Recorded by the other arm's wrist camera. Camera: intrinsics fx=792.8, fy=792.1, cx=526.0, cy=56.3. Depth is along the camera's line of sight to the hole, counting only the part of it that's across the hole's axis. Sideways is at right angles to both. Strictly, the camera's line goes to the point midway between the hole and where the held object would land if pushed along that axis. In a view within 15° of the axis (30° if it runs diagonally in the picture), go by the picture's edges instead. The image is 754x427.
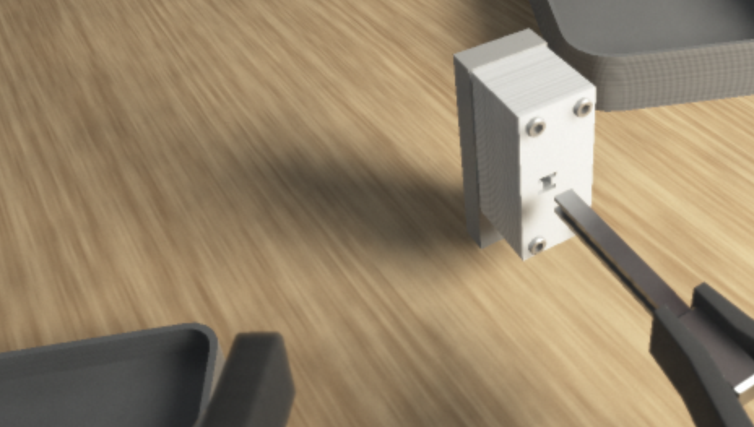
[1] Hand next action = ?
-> It's lined up and straight, so guide it straight in.
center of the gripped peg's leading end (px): [562, 200]
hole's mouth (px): [547, 183]
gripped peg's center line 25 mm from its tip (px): [609, 248]
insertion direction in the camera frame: [-0.54, -0.46, 0.71]
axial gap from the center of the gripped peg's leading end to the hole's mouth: 0.93 cm
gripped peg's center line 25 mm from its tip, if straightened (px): [609, 248]
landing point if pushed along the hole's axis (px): [547, 183]
